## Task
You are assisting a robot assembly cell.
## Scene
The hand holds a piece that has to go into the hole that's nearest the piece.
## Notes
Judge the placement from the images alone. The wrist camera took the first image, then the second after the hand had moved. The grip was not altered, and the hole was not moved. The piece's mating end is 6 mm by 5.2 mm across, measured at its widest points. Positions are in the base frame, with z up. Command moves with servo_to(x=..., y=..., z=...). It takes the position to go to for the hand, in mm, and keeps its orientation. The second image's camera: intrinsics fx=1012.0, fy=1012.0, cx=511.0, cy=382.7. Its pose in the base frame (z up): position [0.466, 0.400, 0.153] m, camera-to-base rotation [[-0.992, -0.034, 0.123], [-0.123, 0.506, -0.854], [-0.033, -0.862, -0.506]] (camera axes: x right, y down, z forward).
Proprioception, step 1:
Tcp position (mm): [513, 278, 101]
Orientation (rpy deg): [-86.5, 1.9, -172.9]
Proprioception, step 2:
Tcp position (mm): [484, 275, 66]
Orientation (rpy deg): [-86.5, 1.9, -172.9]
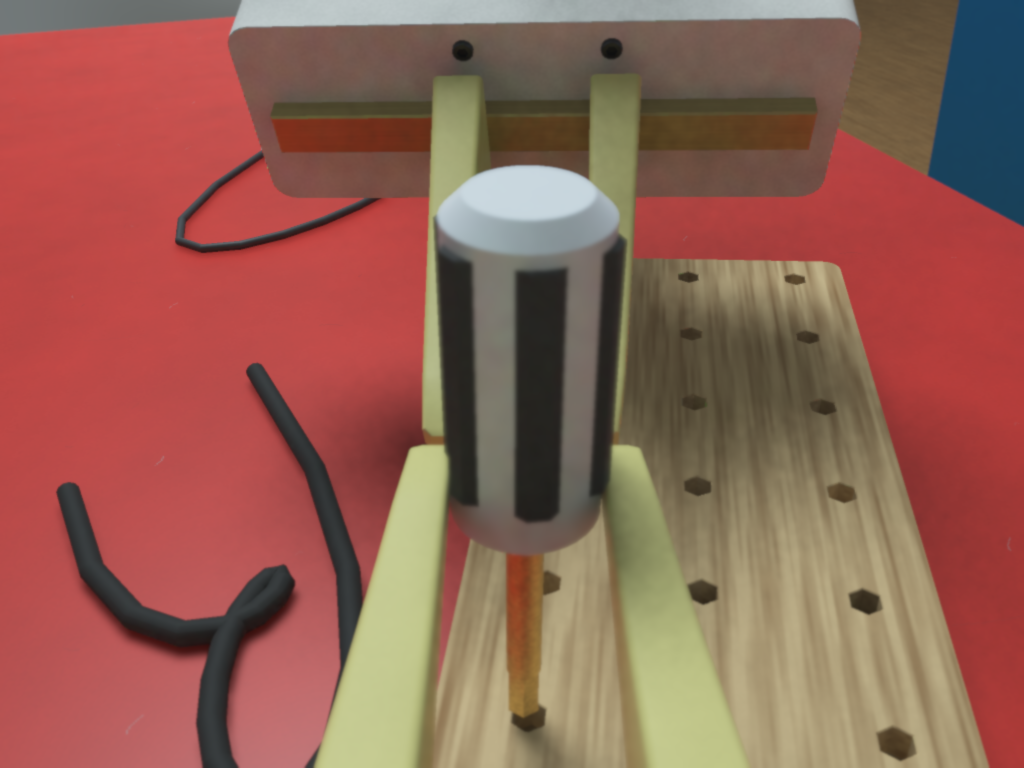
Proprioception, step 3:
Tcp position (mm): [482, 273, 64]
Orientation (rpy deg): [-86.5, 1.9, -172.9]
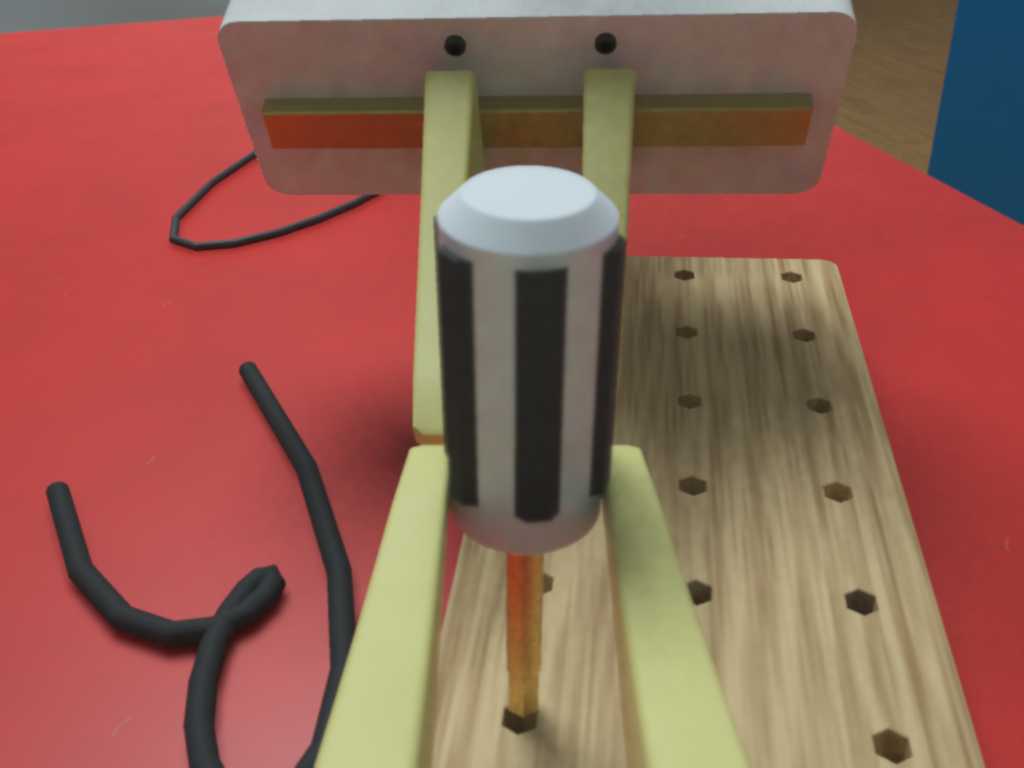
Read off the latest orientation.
[-86.5, 1.9, -172.9]
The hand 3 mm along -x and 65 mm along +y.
servo_to(x=479, y=338, z=64)
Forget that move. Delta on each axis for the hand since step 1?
[-31, -5, -37]
